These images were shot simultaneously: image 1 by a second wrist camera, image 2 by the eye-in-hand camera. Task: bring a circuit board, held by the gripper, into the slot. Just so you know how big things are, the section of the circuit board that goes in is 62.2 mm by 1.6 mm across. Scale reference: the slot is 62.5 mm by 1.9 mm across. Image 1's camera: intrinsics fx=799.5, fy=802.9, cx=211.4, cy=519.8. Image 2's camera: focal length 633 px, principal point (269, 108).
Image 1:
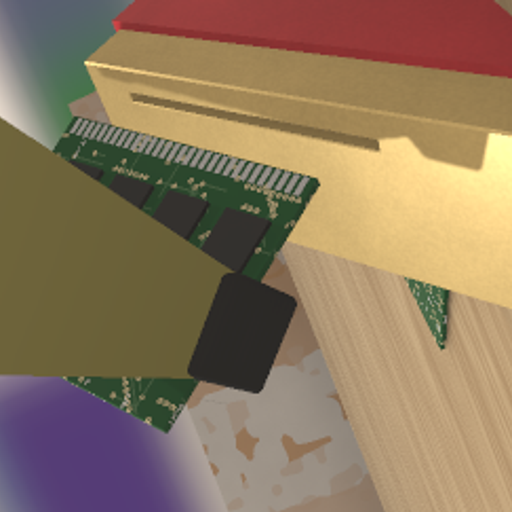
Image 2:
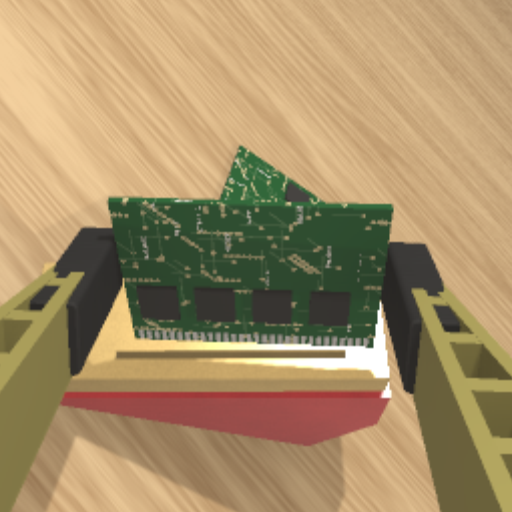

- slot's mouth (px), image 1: (239, 118)
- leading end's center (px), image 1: (185, 146)
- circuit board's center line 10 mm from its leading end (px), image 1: (157, 190)
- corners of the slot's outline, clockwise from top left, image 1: (131, 93), (373, 140), (375, 150), (134, 102)
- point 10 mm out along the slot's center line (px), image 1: (205, 152)
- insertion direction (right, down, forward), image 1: [0.64, -0.73, 0.24]
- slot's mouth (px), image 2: (231, 354)
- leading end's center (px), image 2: (253, 341)
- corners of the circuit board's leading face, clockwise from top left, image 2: (140, 334), (368, 342), (369, 348), (139, 339)
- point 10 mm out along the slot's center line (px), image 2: (229, 341)
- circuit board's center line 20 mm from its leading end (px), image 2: (252, 290)
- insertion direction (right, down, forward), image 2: [-0.01, 0.65, 0.76]
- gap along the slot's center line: 9.2 mm
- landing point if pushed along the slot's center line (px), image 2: (253, 353)
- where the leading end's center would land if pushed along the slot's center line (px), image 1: (216, 115)
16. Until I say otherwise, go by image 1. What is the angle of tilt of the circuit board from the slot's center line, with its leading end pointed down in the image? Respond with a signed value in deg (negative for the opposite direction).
-13
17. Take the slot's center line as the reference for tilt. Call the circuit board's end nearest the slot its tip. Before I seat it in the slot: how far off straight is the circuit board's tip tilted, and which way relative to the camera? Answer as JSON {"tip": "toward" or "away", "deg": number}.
{"tip": "toward", "deg": 8}
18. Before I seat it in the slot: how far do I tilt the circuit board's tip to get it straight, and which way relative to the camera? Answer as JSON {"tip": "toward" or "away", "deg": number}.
{"tip": "away", "deg": 8}
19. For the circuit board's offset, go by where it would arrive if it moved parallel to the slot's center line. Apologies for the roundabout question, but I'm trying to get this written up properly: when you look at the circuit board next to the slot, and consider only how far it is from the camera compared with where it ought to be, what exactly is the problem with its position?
It's too far from the camera
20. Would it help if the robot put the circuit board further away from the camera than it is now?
No
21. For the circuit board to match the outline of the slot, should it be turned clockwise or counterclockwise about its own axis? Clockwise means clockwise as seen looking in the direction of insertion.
counterclockwise
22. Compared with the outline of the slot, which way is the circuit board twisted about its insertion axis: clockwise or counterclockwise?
It's twisted clockwise.
